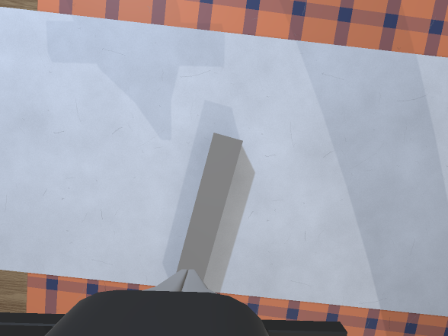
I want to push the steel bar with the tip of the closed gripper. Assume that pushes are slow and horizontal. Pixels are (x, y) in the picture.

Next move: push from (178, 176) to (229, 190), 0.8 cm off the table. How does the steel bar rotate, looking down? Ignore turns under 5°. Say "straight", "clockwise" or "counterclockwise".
clockwise

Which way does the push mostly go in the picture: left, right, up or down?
right
